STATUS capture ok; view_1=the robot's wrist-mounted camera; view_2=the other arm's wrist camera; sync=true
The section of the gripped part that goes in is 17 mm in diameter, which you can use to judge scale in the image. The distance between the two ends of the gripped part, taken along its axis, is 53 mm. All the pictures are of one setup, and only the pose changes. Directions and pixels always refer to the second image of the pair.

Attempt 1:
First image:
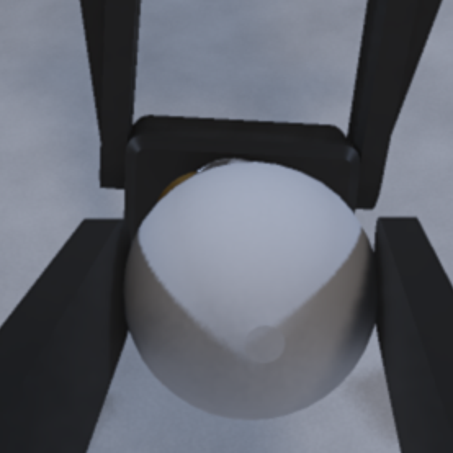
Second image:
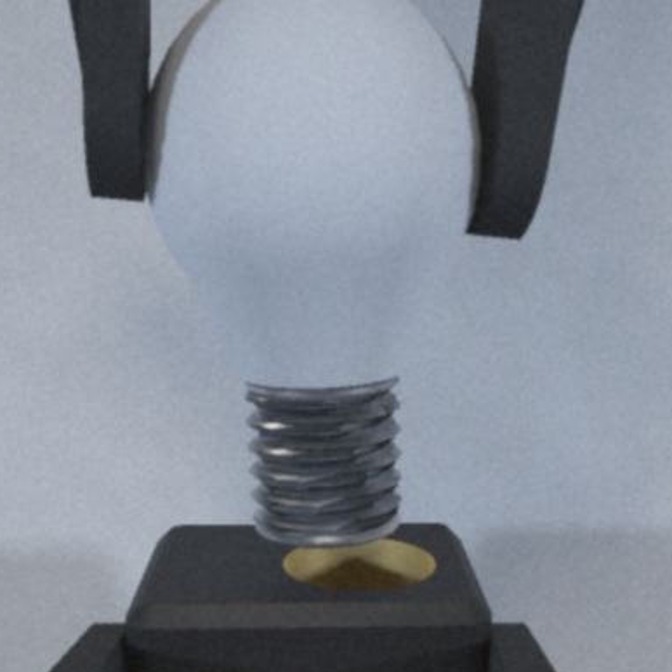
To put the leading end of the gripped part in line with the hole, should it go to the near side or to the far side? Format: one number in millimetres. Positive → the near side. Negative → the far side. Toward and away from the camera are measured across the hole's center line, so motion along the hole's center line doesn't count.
-5.3

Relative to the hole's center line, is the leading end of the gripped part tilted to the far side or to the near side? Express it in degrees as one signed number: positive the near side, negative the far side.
0

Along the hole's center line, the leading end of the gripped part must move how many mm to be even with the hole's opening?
6.4 mm

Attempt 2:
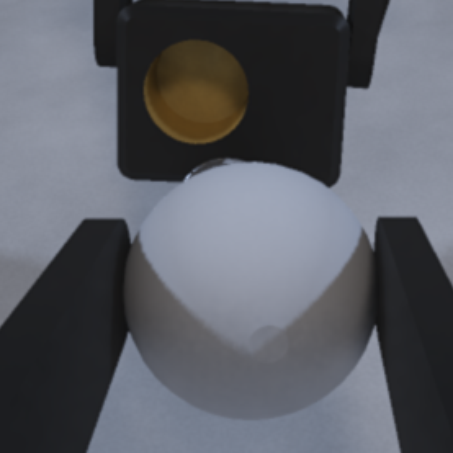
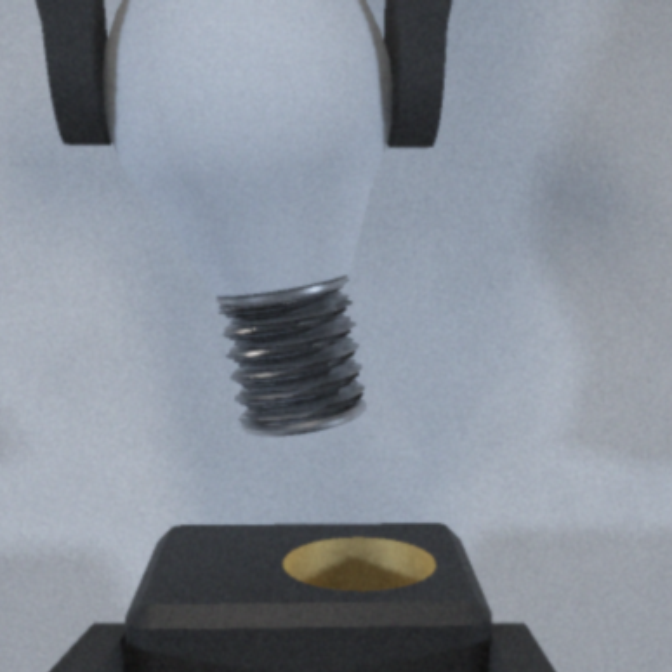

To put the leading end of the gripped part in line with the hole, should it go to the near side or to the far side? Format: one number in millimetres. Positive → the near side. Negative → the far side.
15.8

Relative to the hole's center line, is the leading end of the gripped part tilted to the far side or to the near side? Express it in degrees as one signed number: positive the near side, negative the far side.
-1

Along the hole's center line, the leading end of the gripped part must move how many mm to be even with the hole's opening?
13.8 mm
